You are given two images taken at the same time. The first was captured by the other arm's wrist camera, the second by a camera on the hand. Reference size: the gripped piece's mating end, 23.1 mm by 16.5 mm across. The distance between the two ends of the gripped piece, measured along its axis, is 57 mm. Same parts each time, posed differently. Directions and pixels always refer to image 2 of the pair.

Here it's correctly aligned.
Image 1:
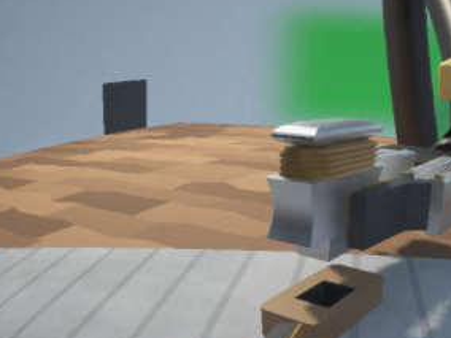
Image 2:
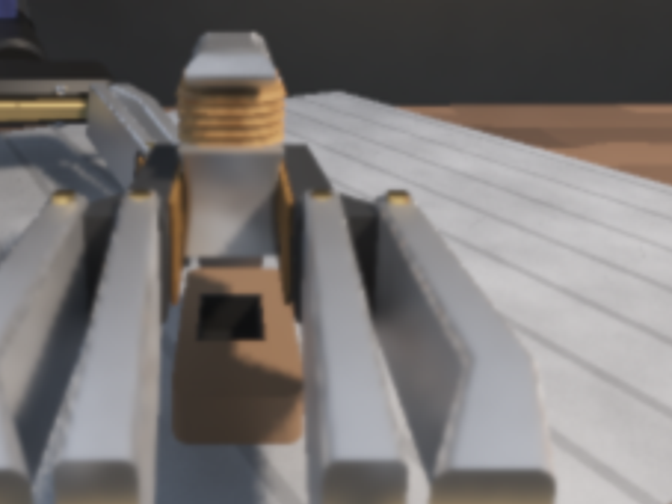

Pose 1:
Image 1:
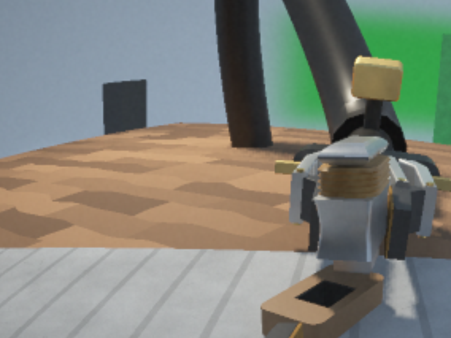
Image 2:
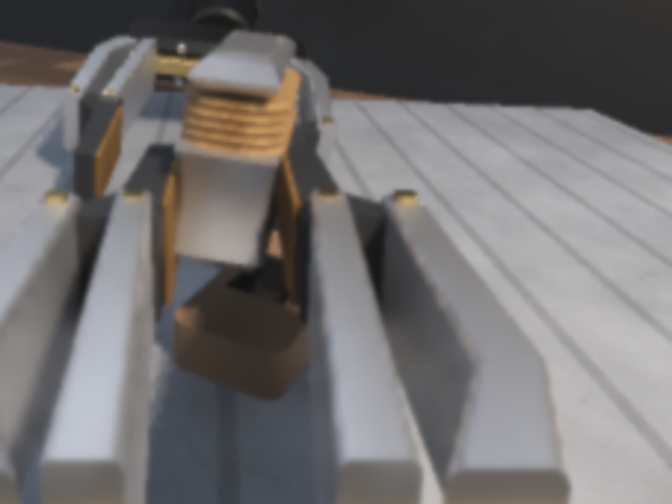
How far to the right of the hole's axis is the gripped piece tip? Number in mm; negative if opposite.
-13

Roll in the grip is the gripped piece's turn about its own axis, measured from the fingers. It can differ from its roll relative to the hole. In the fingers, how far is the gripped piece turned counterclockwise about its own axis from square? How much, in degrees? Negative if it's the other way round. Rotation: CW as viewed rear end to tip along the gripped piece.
-9

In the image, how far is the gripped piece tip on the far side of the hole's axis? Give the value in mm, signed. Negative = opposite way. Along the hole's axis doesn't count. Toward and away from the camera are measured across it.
-8

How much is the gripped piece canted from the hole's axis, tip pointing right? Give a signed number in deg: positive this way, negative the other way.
-3
